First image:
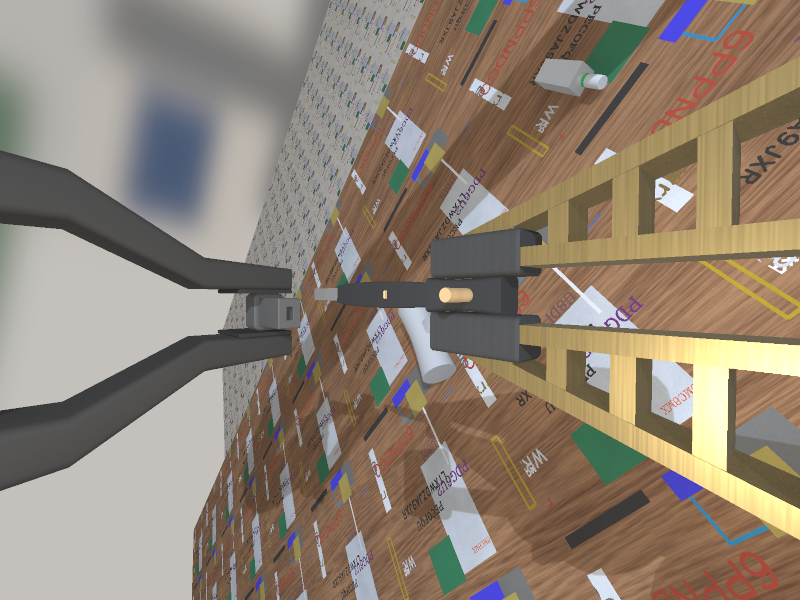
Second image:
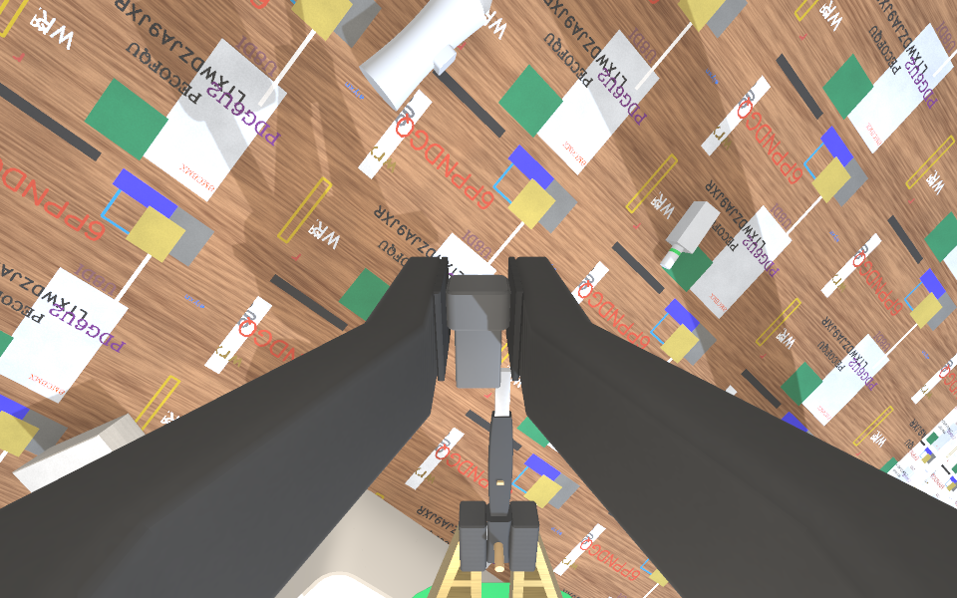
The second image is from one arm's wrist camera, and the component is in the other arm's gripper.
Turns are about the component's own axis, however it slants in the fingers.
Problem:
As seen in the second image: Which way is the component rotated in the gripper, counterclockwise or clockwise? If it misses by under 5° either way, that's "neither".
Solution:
neither

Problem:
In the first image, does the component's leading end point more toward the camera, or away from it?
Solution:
Away

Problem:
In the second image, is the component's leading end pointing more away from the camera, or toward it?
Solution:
Toward
